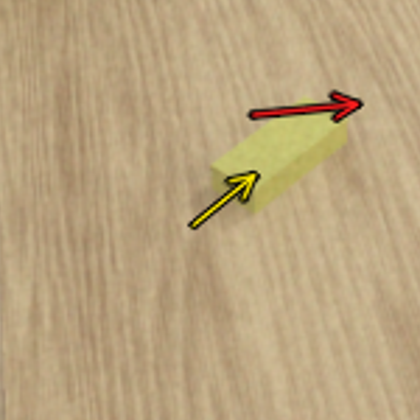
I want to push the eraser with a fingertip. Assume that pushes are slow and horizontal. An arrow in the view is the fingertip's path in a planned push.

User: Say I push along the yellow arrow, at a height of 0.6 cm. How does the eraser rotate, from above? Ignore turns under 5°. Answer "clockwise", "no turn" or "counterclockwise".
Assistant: no turn
